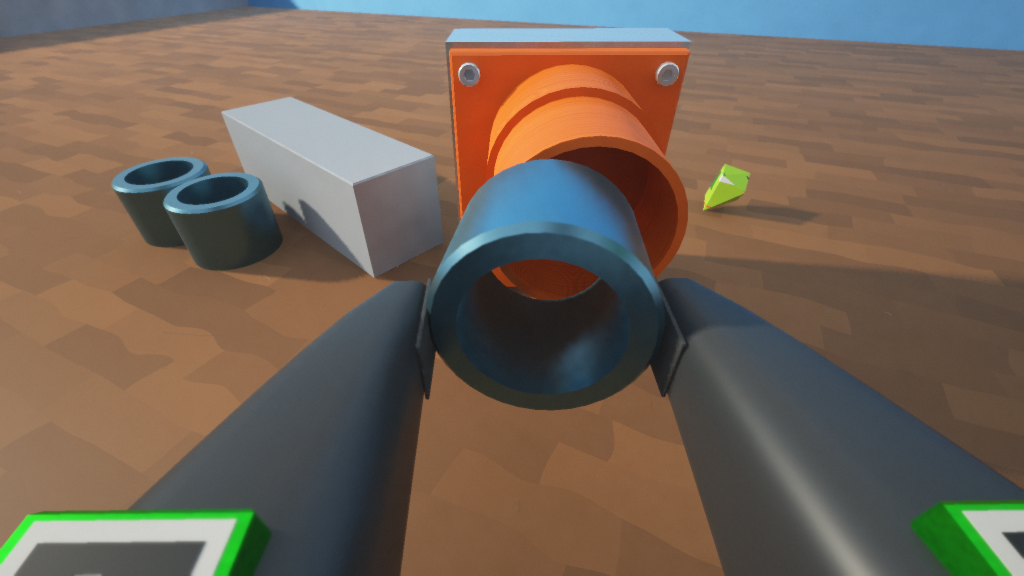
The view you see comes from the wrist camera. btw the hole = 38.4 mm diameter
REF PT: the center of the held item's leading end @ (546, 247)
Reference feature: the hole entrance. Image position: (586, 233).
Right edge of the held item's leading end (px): (638, 232)
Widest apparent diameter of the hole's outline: 182 px
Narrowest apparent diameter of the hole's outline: 150 px
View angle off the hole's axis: 33°
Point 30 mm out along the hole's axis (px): (611, 329)
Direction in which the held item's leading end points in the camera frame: [0.12, -0.55, 0.82]
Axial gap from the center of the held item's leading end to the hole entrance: 5.5 mm
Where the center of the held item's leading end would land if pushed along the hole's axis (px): (545, 233)
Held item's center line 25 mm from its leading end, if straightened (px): (555, 331)

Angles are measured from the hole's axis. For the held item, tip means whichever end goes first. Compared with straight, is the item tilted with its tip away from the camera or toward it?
It's tilted with its tip away from the camera.

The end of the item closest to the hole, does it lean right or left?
It leans right.

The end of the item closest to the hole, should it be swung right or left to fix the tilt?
It should be swung left.

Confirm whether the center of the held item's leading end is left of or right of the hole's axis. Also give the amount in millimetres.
Left, 8.8 mm

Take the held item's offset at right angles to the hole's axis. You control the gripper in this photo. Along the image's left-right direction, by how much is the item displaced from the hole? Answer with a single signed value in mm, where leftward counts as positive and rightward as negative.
+8.8 mm
